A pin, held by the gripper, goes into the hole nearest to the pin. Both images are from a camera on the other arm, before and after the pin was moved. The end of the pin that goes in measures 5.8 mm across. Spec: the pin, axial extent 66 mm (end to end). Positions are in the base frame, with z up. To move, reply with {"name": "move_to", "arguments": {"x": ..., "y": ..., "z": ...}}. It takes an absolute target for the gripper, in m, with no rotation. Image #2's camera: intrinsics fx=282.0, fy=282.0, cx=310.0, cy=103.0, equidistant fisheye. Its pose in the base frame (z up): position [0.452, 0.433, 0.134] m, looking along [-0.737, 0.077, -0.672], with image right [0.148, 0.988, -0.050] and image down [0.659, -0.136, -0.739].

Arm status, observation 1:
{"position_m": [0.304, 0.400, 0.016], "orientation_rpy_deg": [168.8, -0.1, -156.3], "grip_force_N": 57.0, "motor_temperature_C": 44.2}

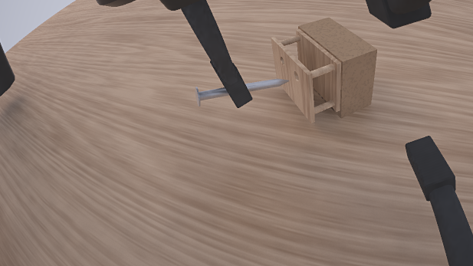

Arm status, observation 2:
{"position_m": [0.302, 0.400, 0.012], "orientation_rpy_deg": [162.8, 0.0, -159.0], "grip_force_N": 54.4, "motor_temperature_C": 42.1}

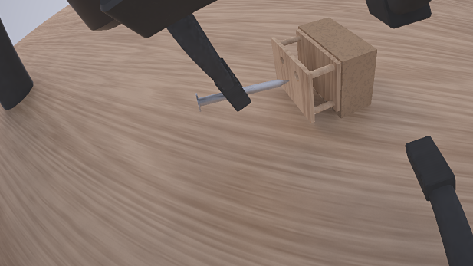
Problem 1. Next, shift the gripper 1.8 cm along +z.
{"name": "move_to", "arguments": {"x": 0.302, "y": 0.400, "z": 0.030}}
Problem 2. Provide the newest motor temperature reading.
42.1 C
